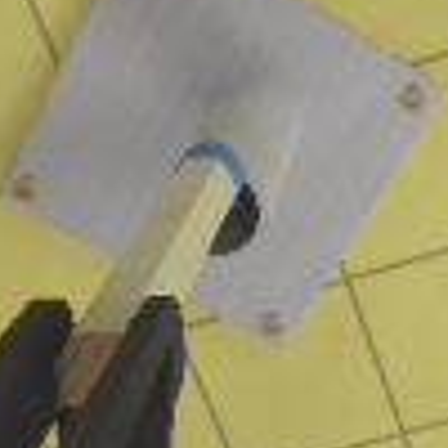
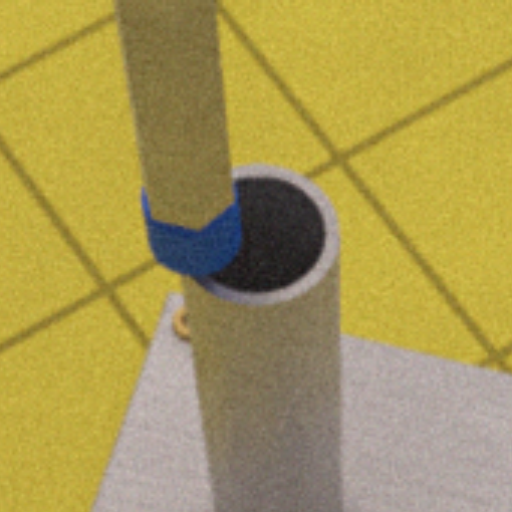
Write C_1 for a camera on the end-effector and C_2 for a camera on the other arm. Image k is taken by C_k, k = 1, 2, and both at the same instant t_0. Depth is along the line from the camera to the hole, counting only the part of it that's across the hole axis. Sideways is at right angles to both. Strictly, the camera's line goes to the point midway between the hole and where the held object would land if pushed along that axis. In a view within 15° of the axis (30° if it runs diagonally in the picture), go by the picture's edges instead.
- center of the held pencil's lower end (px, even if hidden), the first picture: [213, 171]
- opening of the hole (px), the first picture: [212, 211]
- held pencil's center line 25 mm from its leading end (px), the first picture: [186, 219]
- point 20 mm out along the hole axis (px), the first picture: [191, 252]
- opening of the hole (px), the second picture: [257, 233]
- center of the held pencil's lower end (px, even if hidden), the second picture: [194, 241]
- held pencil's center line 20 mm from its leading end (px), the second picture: [179, 124]
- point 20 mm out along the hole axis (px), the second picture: [247, 116]
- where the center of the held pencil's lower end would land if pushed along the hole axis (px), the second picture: [195, 243]
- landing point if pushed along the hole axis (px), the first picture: [213, 170]

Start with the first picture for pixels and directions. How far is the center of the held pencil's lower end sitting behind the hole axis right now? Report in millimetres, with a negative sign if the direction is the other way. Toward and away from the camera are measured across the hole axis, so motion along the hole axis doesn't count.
-6.6

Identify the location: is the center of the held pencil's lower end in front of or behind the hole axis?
in front

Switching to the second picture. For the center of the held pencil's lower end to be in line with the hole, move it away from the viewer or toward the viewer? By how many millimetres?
0.5 mm away
